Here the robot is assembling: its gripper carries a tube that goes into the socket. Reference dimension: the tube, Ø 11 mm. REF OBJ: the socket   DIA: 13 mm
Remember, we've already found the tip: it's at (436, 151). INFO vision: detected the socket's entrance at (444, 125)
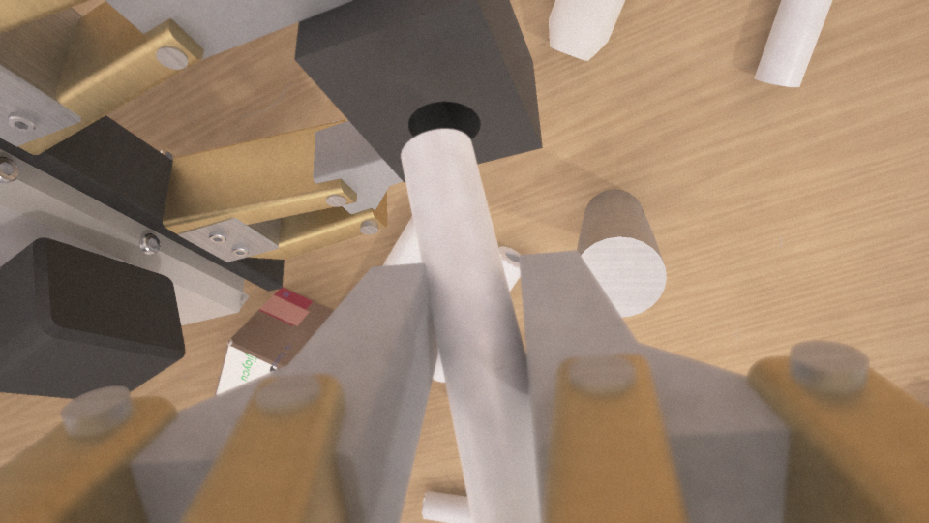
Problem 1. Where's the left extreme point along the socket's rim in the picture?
(408, 126)
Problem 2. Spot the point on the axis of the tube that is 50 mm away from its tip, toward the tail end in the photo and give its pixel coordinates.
(514, 496)
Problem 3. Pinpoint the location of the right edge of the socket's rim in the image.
(480, 125)
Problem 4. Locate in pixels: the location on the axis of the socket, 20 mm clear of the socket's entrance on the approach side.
(446, 224)
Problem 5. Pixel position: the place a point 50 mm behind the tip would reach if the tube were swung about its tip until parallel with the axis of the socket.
(442, 505)
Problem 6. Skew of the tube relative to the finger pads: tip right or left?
Left
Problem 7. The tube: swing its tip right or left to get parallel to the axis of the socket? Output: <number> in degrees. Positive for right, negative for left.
+10
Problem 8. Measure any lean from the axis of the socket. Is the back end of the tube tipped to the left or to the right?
right
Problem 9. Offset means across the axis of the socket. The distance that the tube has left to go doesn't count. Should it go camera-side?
No.
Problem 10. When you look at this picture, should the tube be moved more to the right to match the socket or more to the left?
right
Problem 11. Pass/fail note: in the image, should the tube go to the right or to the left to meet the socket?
To the right
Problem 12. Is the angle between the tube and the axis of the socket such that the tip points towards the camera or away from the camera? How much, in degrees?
Towards, 1°
